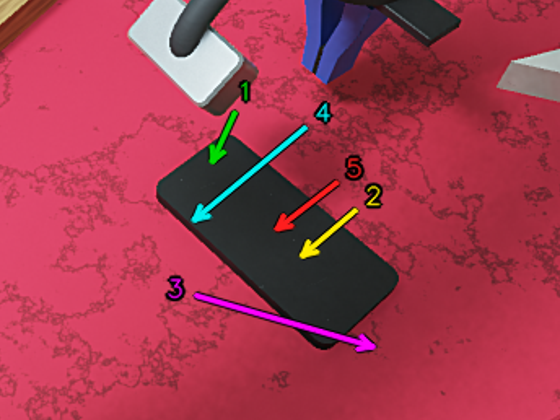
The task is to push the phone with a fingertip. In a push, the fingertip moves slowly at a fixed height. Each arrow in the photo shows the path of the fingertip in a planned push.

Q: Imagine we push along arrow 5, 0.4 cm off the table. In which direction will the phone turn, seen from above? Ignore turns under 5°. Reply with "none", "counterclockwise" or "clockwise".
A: none

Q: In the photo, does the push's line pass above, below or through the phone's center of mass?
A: Through it

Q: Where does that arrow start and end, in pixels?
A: From (336, 182) to (277, 228)
